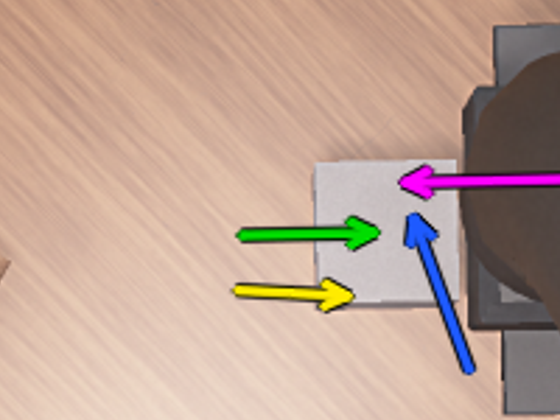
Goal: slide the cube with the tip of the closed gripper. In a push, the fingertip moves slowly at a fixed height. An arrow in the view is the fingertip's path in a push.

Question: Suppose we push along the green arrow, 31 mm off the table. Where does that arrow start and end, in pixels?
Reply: From (242, 235) to (373, 232)

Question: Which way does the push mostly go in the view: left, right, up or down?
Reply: right

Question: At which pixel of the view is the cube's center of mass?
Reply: (384, 236)

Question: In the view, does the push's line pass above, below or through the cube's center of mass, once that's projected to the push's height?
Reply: Through it

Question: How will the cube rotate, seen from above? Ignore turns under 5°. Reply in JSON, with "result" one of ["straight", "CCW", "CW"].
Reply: {"result": "straight"}
